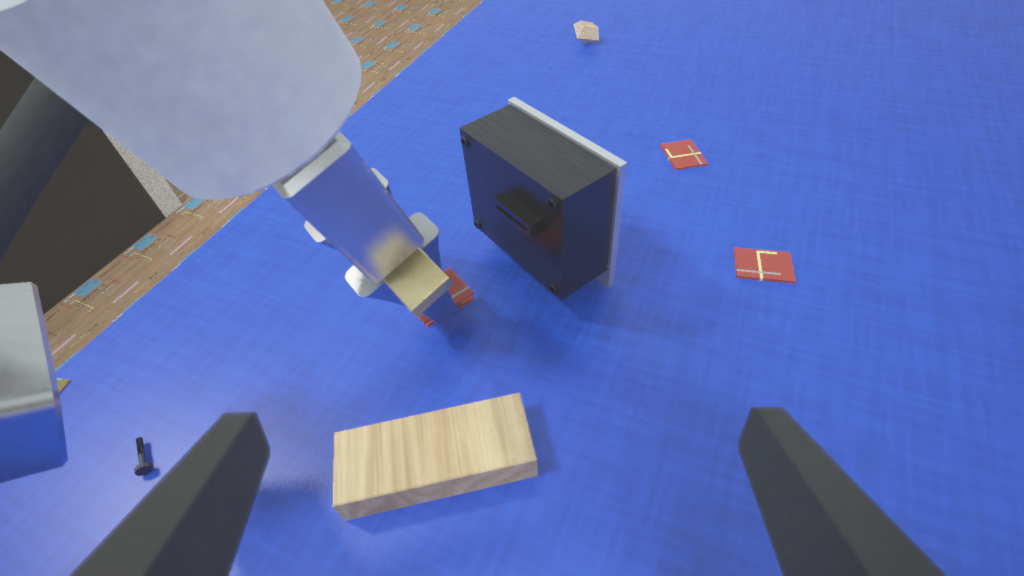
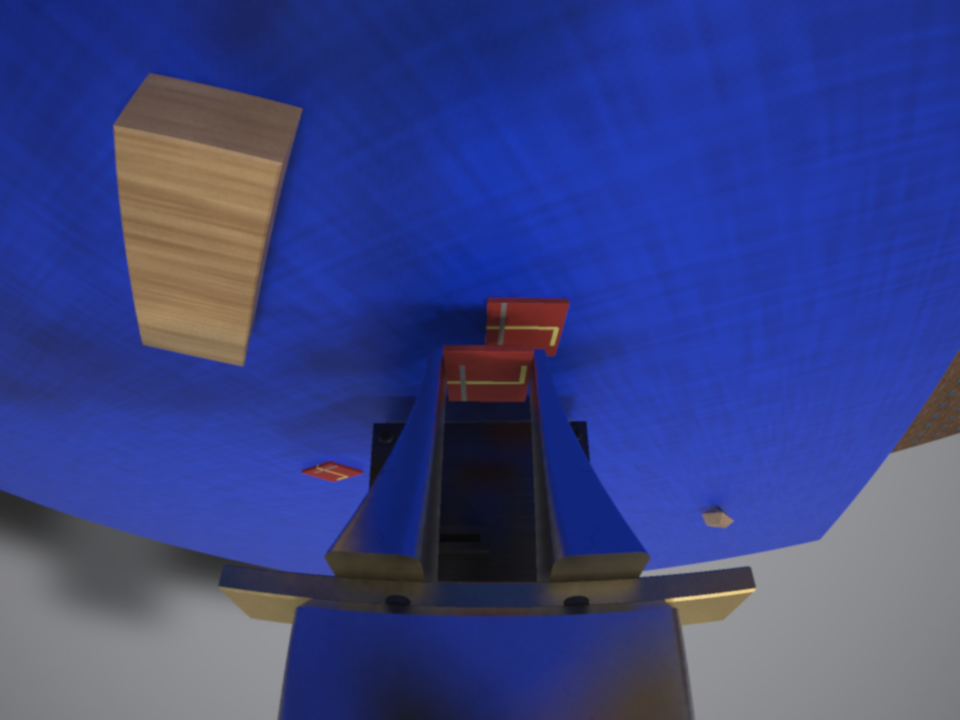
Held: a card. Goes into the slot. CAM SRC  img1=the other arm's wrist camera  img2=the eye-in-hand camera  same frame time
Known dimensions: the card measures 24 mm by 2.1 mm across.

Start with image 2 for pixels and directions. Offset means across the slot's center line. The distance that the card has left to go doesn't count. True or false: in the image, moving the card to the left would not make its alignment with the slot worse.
True
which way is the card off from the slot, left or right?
right
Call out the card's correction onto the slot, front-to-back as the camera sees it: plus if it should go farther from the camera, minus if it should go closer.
-37 mm
